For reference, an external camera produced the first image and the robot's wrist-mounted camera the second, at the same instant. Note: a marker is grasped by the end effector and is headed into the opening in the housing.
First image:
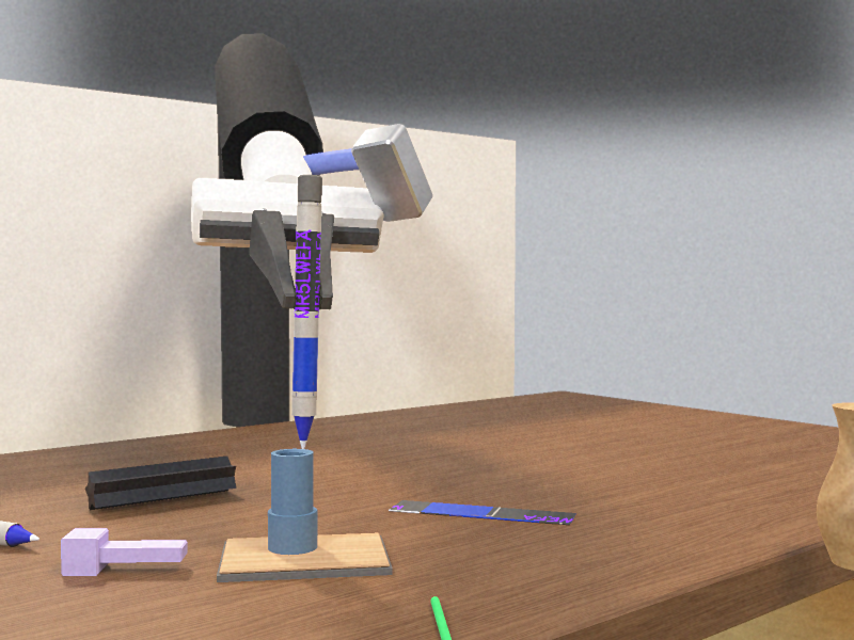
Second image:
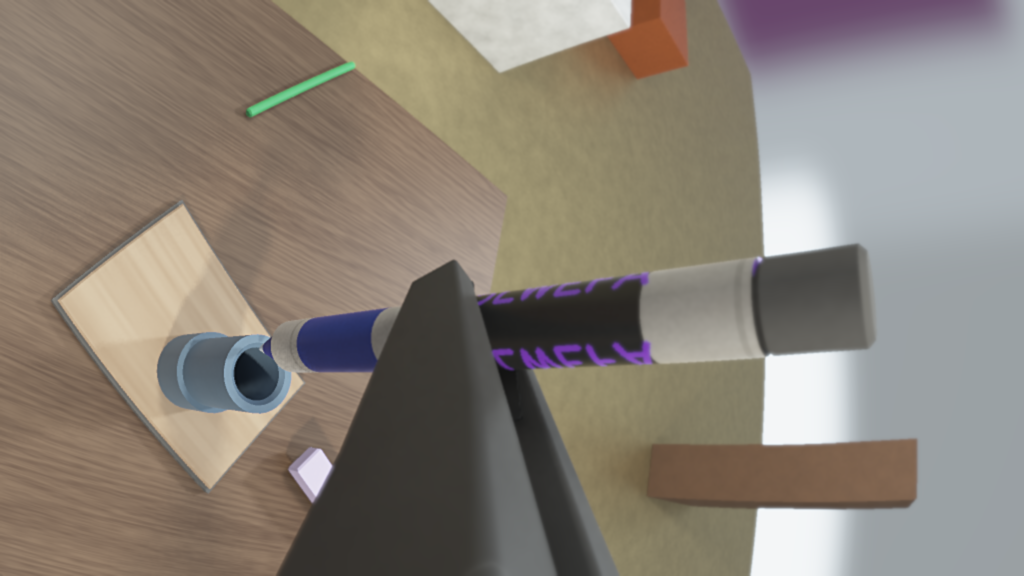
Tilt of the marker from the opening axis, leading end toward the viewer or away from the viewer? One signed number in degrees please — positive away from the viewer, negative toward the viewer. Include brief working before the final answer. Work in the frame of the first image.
If it were straight, the marker would be seen about 79° from end-on
It's seen about 81° from end-on
Its back end leans 81 - 79 = 2° away from the viewer, so its leading end points toward the viewer
=> -2
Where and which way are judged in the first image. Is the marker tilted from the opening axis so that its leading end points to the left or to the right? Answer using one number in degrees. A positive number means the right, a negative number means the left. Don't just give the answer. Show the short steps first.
Leading end at [303, 448]
50 mm back along its center line: [305, 355]
If it were straight, that would be at [302, 355]
The difference has a component of 3.0 px to the right
At about 1.89 px/mm, that's 3.0 / 1.89 = 1.6 mm
Its back end leans asin(1.6 / 50) = 2° that way, so its leading end points to the left
=> -2
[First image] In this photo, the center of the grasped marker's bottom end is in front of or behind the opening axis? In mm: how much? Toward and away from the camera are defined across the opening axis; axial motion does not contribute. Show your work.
The first image: leading end at [303, 448], opening at [292, 452]
The second image: leading end at [261, 348], opening at [258, 374]
Let g be the gap along the axis, d the offset away from the first image's camera, and s the offset to the right in the first image
s ≈ 5.8 mm
In the first image it looks 1.9 mm out along the axis: 0.98 g + 0.19 d = 1.9
In the second image it looks 0.6 mm out along the axis: 0.49 g - 0.65 d - 0.59 s = 0.6
Solving: g = 2.7 mm, d = -4.1 mm
=> In front, 4.1 mm
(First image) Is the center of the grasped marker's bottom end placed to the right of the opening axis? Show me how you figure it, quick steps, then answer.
Leading end at [303, 448], opening at [292, 452]
Gap along the axis ≈ 2.7 mm
Pushed straight in, it lands at [303, 453]
Its miss has a component of 11.0 px to the right
Scale that way ≈ 1.88 px/mm
Offset = 11.0 / 1.88 = 5.9 mm
=> Yes
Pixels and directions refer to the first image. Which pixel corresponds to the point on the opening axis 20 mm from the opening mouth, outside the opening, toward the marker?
[291, 415]
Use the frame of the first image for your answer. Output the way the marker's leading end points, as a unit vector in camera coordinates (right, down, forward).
[-0.03, 1.00, 0.02]
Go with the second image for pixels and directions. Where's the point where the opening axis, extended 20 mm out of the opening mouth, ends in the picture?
[296, 374]
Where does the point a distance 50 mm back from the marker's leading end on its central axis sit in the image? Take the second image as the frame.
[367, 341]
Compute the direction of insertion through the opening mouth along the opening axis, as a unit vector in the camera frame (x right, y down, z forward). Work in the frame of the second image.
[-0.81, 0.10, 0.58]
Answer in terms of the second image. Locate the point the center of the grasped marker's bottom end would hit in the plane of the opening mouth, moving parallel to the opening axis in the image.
[256, 348]
